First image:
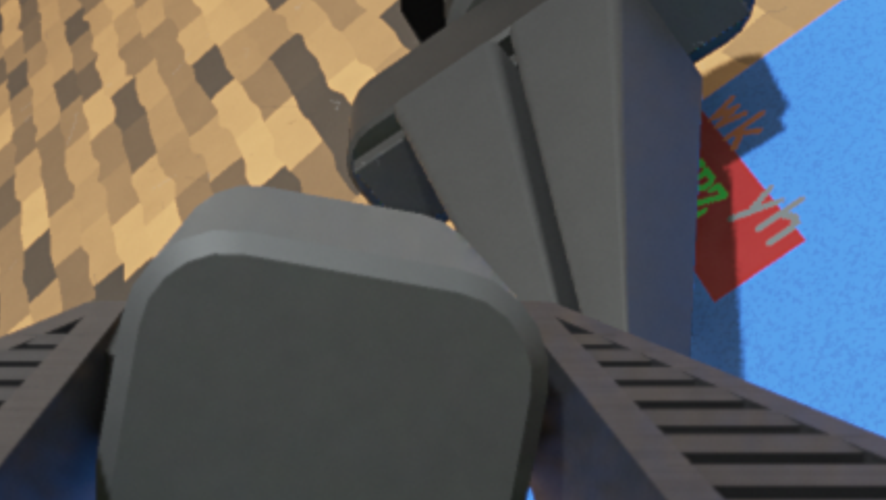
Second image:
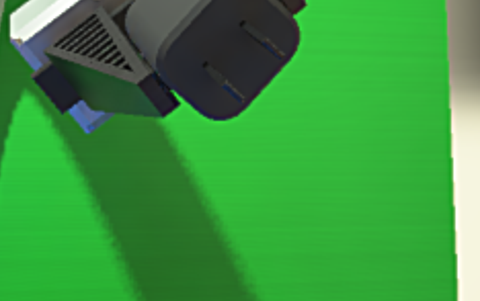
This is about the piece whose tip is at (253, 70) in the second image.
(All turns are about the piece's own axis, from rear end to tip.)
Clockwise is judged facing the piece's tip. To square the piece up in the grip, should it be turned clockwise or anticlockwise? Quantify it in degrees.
clockwise, 10.2°
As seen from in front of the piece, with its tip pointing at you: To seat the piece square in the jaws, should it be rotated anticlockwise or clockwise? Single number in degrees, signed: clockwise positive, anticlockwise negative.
10.2
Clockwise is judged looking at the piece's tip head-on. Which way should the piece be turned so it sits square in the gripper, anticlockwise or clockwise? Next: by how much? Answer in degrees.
clockwise, 10.2°
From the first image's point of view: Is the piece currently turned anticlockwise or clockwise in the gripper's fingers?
clockwise
